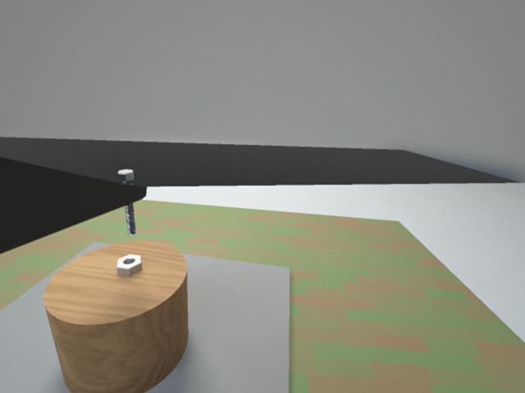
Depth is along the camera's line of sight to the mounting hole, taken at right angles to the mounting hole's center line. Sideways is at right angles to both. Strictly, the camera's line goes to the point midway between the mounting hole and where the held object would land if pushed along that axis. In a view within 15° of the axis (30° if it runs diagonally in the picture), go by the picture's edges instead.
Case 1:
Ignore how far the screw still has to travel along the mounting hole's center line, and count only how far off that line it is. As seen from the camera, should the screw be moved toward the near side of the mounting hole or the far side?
far
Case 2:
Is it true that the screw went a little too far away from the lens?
No
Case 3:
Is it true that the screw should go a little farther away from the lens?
Yes
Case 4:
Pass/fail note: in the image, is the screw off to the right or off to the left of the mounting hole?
Off to the right
